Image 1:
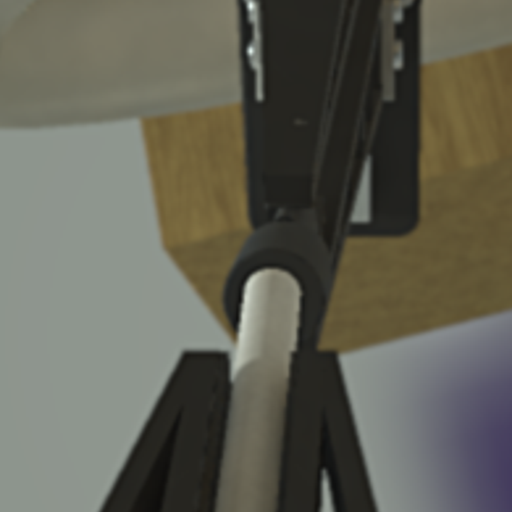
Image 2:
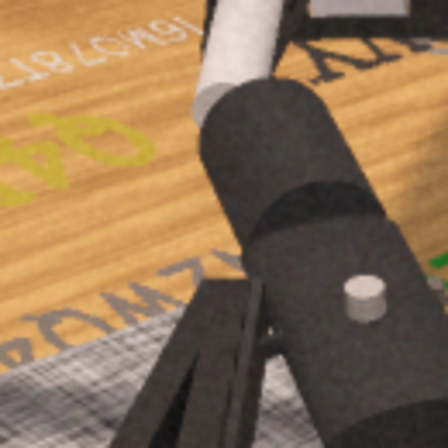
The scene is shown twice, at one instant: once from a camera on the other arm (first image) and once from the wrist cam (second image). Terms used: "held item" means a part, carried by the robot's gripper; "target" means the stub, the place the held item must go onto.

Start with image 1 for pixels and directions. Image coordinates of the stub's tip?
(272, 292)
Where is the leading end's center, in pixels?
(273, 299)
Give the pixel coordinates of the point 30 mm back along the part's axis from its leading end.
(294, 241)
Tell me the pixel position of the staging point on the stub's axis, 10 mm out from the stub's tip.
(278, 239)
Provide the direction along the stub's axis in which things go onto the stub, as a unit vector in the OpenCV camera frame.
[0.00, 0.54, -0.84]
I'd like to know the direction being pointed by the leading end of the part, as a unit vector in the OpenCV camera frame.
[-0.01, 0.23, -0.97]
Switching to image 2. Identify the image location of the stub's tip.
(226, 113)
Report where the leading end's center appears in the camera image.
(264, 136)
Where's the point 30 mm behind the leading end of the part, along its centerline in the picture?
(381, 366)
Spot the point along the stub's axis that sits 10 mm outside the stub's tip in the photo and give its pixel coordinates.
(211, 183)
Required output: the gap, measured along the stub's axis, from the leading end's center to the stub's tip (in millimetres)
4 mm
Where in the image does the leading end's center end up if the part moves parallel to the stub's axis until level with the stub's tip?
(269, 109)
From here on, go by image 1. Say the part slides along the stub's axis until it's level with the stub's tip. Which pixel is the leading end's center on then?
(270, 322)
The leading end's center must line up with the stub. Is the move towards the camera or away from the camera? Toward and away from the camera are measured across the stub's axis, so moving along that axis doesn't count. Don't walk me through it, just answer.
Towards
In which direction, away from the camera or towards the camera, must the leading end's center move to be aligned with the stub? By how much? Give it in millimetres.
Towards, 3 mm
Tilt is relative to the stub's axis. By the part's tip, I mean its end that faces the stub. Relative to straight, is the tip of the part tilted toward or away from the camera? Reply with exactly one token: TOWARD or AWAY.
TOWARD
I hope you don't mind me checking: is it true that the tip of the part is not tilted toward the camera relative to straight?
No
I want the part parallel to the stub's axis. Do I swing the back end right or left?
Left
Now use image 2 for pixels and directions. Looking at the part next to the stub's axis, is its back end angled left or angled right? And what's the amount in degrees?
Right, 19°
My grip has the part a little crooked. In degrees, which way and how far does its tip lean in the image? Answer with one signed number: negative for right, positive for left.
19°
